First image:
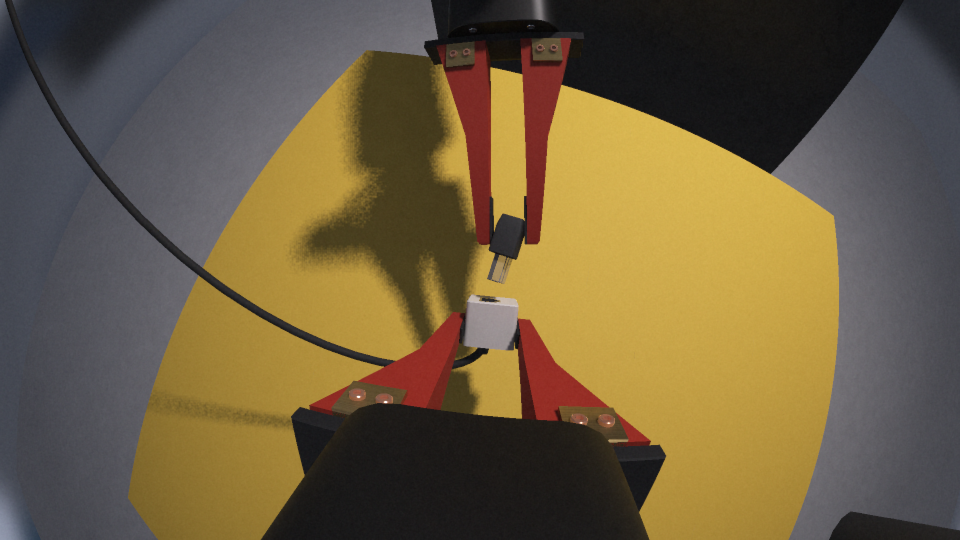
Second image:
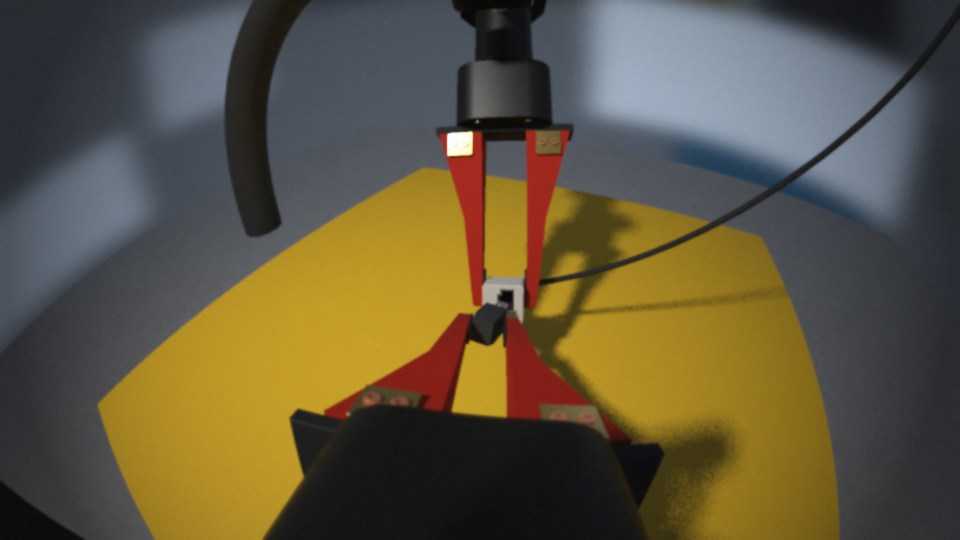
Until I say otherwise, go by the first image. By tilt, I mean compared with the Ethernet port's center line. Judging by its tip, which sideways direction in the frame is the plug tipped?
Left
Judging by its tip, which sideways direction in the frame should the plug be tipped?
Right
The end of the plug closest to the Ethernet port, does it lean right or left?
It leans left.
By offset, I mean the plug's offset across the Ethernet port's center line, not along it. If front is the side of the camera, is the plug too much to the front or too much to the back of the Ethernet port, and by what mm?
Too much to the back, 4 mm.
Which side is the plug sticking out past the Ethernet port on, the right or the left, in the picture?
right
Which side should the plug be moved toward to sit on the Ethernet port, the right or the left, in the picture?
left
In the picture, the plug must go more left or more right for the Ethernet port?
More left
